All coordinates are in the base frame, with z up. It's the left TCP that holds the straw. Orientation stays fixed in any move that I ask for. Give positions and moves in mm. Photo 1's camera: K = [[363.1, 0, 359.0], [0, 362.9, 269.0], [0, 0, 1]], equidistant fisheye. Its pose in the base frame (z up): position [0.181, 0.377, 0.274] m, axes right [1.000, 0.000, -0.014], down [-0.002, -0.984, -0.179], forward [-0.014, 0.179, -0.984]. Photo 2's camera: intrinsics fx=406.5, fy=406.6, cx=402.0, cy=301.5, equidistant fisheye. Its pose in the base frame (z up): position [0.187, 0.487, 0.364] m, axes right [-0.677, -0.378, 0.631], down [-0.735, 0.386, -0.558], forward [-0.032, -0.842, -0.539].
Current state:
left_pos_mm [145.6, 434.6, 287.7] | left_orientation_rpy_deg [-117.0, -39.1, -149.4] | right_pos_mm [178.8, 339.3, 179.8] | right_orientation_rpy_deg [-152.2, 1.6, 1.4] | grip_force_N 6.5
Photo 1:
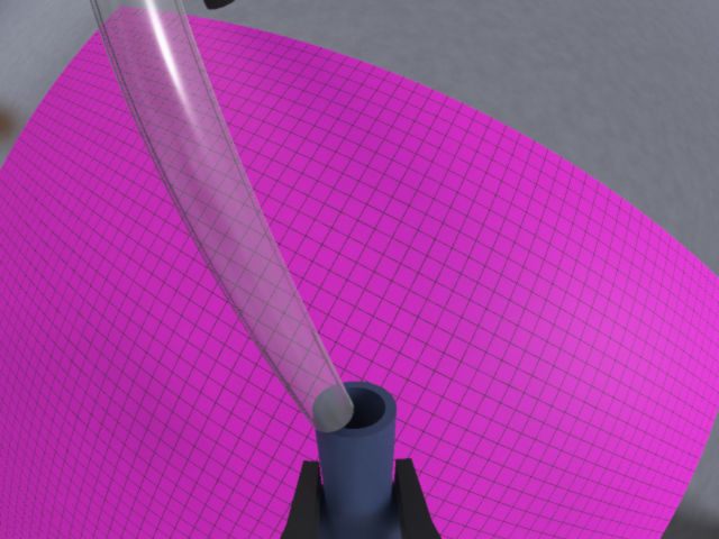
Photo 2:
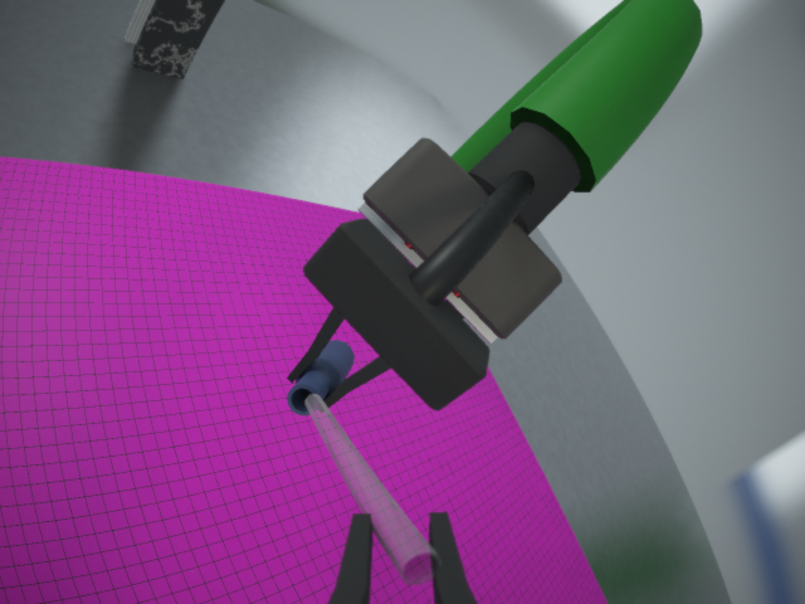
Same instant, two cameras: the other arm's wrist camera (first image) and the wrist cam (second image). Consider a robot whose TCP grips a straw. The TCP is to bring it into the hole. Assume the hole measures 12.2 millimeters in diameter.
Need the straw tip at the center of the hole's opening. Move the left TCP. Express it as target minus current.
[4.2, -0.1, -5.1]
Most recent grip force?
6.5 N
